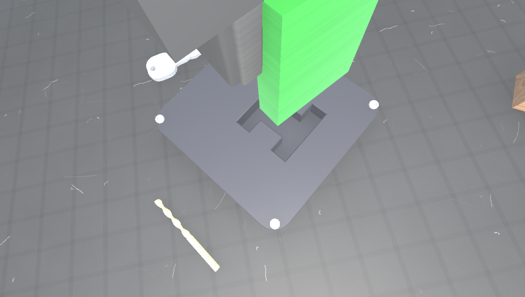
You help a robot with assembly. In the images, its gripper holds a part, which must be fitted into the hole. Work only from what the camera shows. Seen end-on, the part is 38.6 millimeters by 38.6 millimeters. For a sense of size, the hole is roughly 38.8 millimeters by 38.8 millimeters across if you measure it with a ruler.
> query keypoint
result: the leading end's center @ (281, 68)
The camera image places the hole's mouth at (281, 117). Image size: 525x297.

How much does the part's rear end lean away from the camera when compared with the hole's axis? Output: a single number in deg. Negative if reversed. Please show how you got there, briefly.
Leading end at (281, 68)
20 mm back along its center line: (283, 27)
If it were straight, that would be at (282, 32)
The difference has a component of 5.0 px away from the camera
At about 2.38 px/mm, that's 5.0 / 2.38 = 2.1 mm
Its rear end leans asin(2.1 / 20) = 6° that way, so its leading end points towards the camera
Final answer: 6

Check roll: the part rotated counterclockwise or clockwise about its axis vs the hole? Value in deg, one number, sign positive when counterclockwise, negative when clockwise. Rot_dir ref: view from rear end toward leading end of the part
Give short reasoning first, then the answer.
Across its leading end, its midline runs from (245, 94) to (314, 45)
Matched to the hole, that would run from (250, 98) to (309, 42)
So it's rolled about 8° clockwise
Final answer: -8

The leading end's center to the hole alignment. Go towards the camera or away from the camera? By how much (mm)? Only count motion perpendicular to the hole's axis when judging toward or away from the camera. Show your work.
Leading end at (281, 68), hole at (281, 117)
Gap along the axis ≈ 48.3 mm
Pushed straight in, it lands at (281, 117)
Its miss has a component of 0.0 px towards the camera
Scale that way ≈ 1.5 px/mm
Offset = 0.0 / 1.5 = 0.0 mm
Final answer: 0.0 mm

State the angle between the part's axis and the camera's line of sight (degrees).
42

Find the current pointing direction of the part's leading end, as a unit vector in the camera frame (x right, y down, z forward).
[0.04, 0.40, 0.92]

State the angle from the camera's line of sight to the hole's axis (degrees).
25
